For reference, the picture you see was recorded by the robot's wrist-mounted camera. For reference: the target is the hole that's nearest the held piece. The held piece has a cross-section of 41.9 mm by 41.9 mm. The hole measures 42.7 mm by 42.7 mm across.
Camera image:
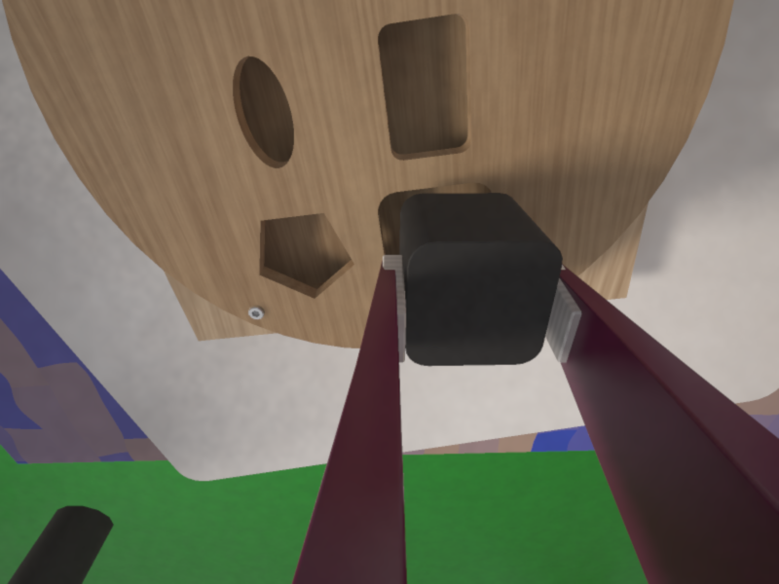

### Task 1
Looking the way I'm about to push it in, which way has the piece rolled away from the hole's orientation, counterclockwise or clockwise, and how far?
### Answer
Clockwise, 7°.
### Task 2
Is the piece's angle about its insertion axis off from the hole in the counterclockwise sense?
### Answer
No.
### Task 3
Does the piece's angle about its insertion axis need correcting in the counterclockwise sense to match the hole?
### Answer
Yes.
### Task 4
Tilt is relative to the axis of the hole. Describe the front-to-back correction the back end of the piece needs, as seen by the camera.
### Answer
Leaning away from the camera
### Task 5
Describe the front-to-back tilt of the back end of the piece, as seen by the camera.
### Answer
Leaning toward the camera
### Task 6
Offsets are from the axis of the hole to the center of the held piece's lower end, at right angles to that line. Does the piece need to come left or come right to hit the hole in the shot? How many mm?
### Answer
Left, 5.9 mm
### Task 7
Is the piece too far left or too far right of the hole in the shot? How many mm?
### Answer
Right, 5.9 mm
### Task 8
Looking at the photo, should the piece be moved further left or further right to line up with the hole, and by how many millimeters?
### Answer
Further left, 5.9 mm
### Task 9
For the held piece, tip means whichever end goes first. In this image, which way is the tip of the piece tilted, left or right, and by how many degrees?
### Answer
Left, 2 degrees
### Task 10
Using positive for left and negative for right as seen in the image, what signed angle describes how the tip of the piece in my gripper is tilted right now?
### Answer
2°
